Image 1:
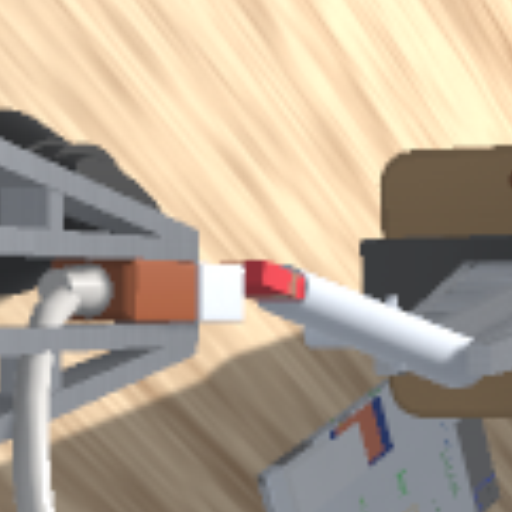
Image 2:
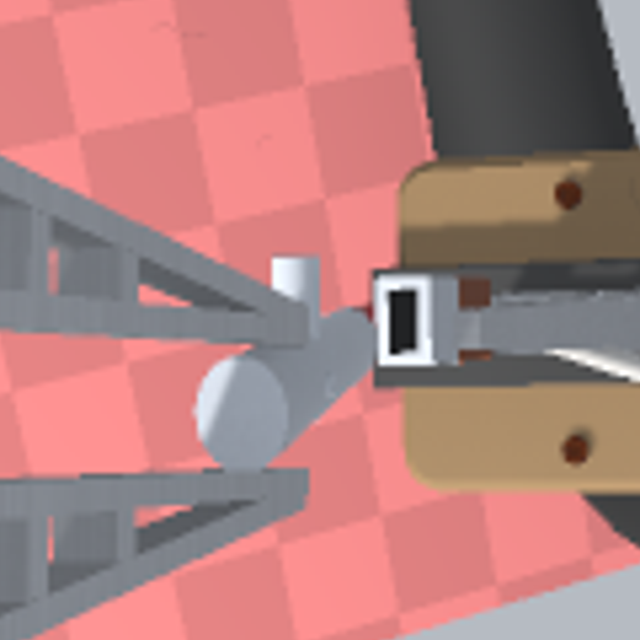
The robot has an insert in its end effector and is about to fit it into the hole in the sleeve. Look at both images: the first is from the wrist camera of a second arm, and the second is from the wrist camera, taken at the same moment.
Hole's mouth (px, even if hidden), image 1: (205, 293)
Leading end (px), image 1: (240, 272)
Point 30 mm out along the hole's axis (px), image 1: (316, 296)
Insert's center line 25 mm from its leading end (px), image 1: (344, 315)
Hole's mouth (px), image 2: (403, 321)
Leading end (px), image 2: (363, 334)
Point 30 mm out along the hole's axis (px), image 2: (299, 324)
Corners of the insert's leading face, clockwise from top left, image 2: (349, 305), (375, 304), (377, 363), (351, 364)
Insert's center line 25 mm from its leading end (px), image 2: (321, 362)
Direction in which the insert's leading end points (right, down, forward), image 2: [0.10, -0.13, 0.99]
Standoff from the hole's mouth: 6 mm
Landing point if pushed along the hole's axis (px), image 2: (383, 333)
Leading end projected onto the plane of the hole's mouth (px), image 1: (215, 271)

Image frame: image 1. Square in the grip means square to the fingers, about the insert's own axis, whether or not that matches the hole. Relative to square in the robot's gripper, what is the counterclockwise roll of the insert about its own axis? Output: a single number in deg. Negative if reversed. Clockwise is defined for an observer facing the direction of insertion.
1

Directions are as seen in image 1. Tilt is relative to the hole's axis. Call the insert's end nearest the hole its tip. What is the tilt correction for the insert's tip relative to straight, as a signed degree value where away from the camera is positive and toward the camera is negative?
-6°

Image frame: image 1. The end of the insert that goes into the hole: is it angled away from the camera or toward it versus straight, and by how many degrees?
Away from the camera, 6°

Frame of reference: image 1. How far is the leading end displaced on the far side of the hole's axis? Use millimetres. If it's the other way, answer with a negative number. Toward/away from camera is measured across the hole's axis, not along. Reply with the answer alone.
-1

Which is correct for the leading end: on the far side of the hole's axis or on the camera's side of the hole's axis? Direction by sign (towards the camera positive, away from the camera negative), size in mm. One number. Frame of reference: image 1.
1

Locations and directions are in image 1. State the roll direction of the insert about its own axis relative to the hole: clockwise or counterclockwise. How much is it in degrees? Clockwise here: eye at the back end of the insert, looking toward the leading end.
1° clockwise

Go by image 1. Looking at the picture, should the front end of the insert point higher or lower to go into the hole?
lower

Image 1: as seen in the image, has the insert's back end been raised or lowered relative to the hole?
it's been lowered.

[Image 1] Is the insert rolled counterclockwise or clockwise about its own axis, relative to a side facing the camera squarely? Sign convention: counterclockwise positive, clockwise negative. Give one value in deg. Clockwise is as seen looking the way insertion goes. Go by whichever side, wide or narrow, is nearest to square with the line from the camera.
-21

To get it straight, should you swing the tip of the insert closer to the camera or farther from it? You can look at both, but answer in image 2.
closer

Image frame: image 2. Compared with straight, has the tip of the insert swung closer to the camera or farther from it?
farther

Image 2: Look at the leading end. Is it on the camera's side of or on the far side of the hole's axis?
Far side

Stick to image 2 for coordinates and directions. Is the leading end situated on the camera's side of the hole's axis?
No
